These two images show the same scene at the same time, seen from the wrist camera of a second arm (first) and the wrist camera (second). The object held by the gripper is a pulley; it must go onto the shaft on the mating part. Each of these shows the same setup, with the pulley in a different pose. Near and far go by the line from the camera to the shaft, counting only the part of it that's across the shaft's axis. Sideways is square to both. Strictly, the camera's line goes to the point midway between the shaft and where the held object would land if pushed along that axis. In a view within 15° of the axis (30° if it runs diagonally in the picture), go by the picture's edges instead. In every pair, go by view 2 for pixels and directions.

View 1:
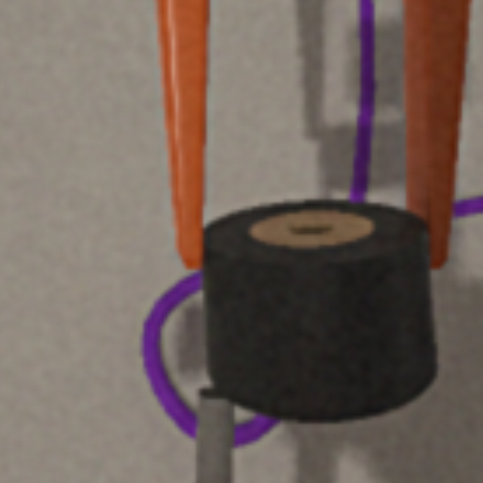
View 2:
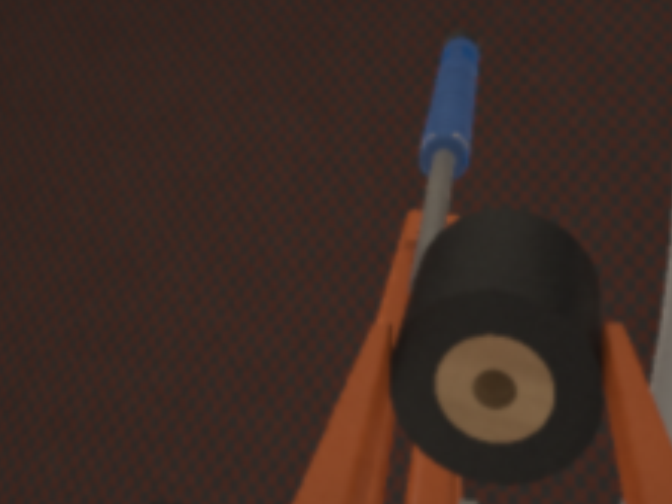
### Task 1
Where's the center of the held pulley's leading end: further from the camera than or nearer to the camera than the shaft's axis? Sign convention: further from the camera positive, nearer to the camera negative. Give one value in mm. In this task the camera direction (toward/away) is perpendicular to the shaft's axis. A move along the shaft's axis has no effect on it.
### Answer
-2.4
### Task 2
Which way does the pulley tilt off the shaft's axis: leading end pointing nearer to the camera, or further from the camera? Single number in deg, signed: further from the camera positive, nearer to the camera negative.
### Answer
-4
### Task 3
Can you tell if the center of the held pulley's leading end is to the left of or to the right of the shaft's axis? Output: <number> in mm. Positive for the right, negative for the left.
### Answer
15.9
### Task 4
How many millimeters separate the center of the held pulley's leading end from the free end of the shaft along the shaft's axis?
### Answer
2.7 mm

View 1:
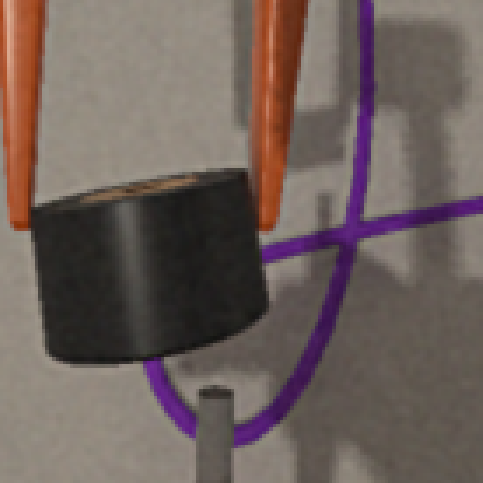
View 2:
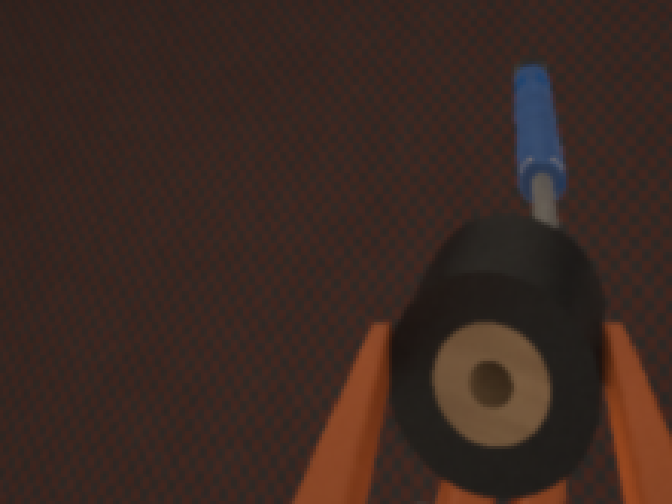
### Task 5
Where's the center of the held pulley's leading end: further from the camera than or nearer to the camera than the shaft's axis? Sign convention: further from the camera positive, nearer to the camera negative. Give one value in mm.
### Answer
-5.8
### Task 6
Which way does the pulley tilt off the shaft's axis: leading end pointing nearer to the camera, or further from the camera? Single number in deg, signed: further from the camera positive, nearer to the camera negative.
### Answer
5
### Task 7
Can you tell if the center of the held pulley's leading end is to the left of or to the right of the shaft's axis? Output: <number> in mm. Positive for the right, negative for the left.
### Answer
-7.7
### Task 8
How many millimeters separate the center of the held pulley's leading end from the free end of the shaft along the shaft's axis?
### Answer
7.4 mm

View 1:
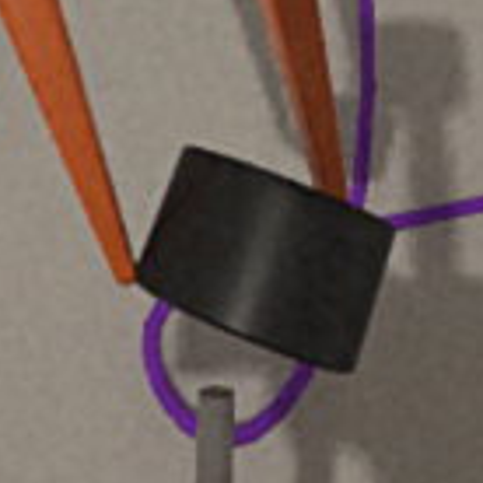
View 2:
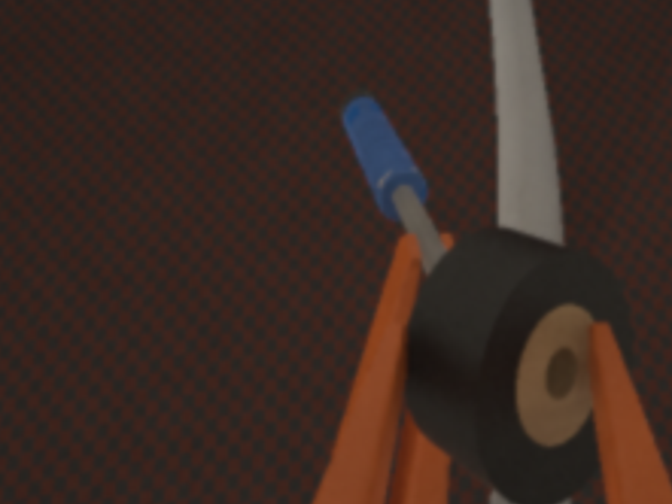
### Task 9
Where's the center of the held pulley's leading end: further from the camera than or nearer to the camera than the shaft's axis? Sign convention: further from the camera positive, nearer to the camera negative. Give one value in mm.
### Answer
3.6
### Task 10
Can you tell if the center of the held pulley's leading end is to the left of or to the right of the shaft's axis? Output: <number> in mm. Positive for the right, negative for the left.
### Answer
1.2
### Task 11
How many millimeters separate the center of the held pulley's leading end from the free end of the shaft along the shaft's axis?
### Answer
9.9 mm

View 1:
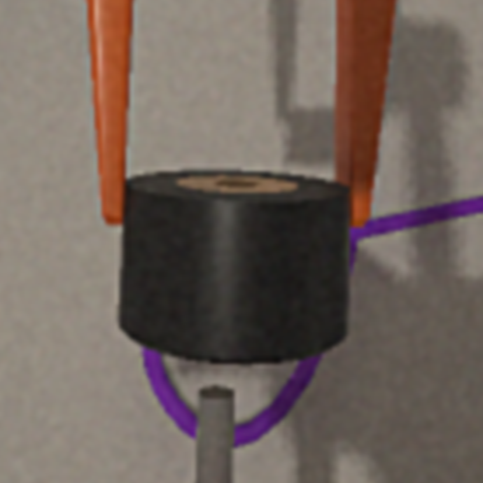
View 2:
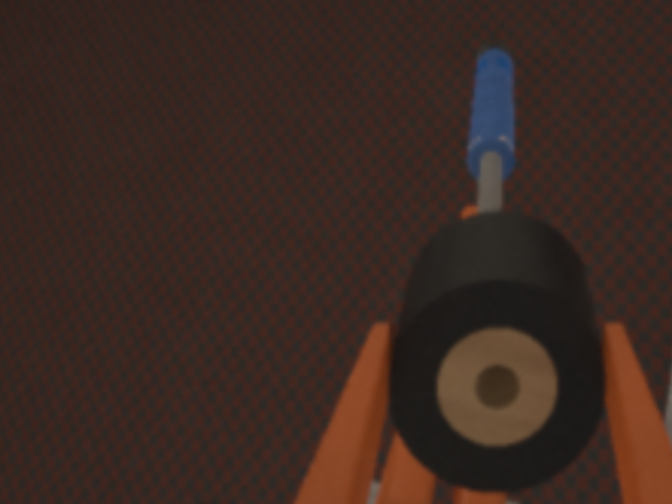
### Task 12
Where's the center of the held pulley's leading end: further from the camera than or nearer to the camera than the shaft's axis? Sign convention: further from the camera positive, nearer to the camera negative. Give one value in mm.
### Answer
-1.3
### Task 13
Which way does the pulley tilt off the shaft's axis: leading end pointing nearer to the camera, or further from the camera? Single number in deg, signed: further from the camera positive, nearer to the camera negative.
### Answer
0
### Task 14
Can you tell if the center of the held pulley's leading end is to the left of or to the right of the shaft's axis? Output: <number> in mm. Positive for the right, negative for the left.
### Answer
2.3
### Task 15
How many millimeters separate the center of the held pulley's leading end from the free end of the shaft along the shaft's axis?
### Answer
8.7 mm

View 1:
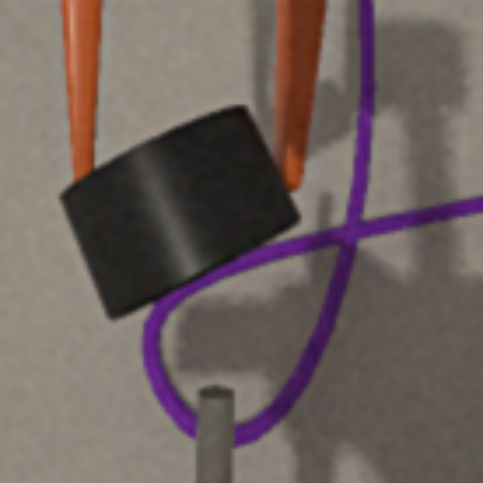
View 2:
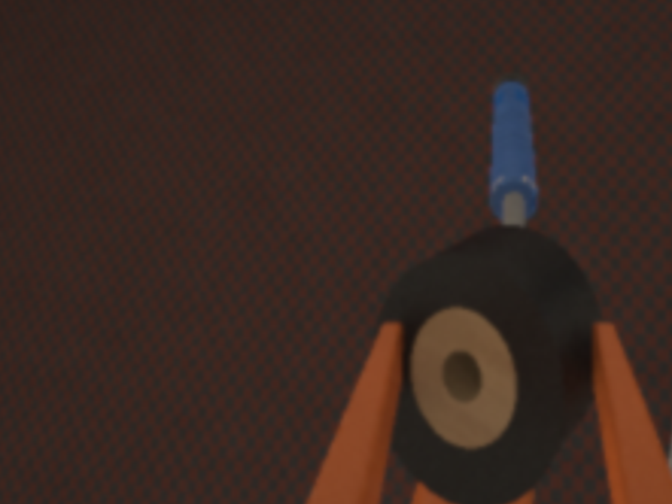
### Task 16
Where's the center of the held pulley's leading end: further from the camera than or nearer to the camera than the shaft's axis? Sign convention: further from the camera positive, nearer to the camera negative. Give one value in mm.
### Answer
-10.0
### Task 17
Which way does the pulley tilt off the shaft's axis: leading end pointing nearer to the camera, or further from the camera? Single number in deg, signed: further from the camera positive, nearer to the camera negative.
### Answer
16
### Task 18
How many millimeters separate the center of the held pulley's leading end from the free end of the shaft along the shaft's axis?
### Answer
14.5 mm
